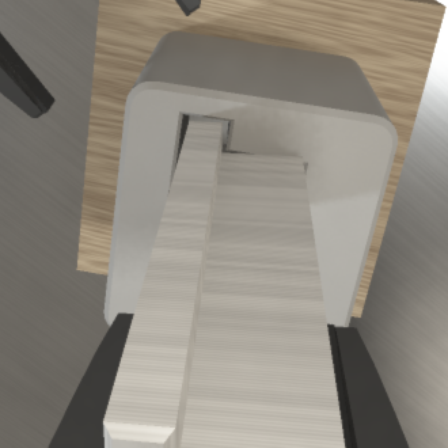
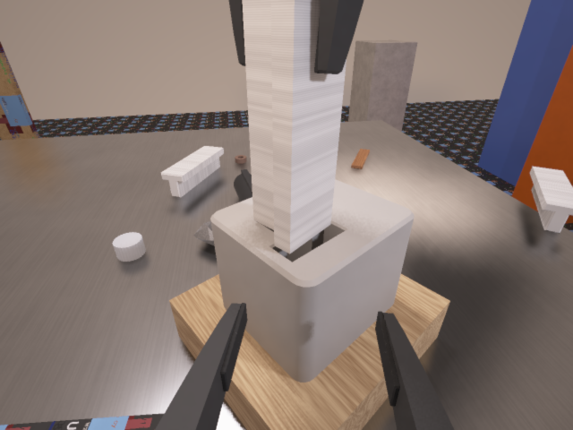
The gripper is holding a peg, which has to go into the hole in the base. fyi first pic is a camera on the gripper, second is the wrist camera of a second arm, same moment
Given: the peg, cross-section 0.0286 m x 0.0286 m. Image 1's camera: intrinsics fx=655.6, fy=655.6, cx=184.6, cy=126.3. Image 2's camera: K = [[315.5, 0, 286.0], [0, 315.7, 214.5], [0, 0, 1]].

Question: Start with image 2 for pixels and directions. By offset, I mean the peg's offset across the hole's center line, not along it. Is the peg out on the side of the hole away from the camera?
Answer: No
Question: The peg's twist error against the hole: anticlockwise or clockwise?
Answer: The twist error is anticlockwise.
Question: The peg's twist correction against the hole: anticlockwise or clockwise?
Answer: The twist correction is clockwise.
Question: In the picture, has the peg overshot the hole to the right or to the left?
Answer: It has overshot to the left.
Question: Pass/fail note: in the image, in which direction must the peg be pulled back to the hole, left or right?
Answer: Right
